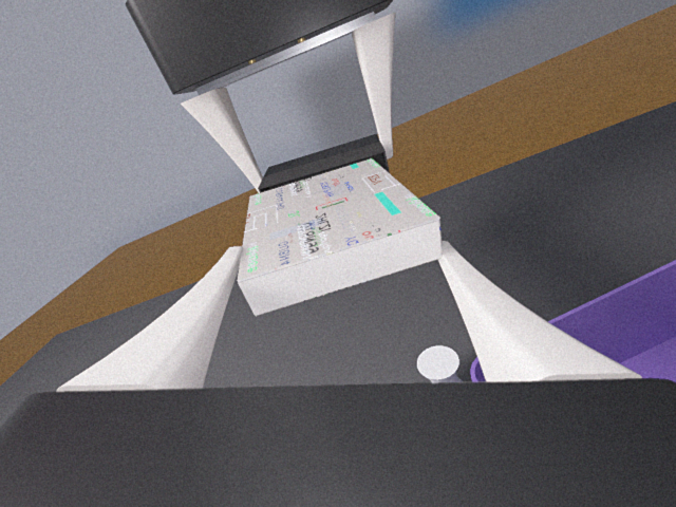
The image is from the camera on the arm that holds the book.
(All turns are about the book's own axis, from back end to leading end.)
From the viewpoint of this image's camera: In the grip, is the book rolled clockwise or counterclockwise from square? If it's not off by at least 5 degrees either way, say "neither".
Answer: Counterclockwise

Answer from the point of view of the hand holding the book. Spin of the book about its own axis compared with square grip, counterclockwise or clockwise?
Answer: Counterclockwise

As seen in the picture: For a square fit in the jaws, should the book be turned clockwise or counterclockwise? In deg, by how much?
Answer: Clockwise, 13 degrees
